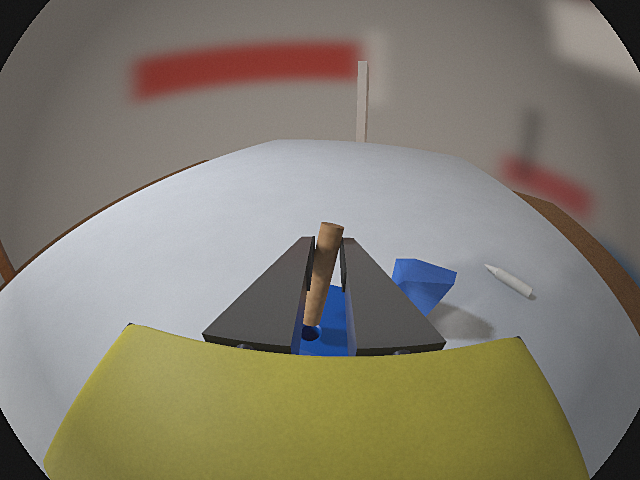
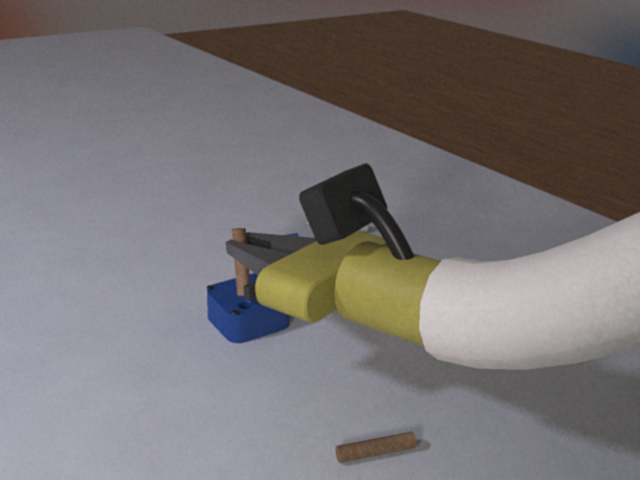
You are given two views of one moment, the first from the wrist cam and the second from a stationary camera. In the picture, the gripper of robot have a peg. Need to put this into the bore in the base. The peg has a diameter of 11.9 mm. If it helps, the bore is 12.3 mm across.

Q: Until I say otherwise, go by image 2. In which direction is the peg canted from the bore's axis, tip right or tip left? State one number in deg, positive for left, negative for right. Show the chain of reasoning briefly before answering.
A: Tip at (244, 294)
50 mm back along its center line: (239, 236)
If it were straight, that would be at (244, 242)
The difference has a component of 4.7 px left
At about 1.19 px/mm, that's 4.7 / 1.19 = 3.9 mm
Its upper end leans asin(3.9 / 50) = 4° that way, so its tip points right
Answer: -4
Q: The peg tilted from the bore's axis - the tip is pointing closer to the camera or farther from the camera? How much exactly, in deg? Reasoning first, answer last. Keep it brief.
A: If it were straight, the peg would be seen about 59° from end-on
It's seen about 80° from end-on
Its upper end leans 80 - 59 = 21° farther from the camera, so its tip points closer to the camera
Answer: 21° closer
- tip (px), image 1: (309, 320)
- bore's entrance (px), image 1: (310, 331)
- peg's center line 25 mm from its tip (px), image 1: (319, 282)
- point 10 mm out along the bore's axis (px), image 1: (309, 322)
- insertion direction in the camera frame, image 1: [0.00, 0.85, 0.52]
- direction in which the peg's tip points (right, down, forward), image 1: [-0.21, 0.95, 0.23]
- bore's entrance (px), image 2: (245, 304)
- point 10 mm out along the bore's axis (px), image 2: (245, 294)
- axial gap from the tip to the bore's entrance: 9.8 mm
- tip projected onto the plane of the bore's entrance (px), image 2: (244, 303)
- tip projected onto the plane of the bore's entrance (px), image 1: (310, 329)
